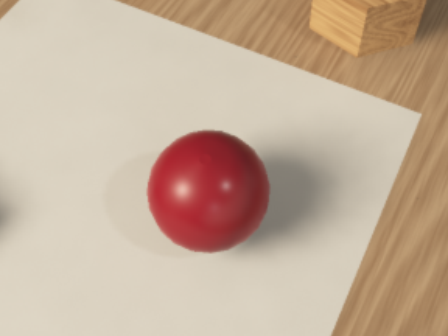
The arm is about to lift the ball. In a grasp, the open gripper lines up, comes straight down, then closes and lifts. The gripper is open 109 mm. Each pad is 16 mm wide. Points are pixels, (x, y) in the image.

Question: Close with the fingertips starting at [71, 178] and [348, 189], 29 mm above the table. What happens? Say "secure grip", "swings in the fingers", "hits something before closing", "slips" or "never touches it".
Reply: secure grip
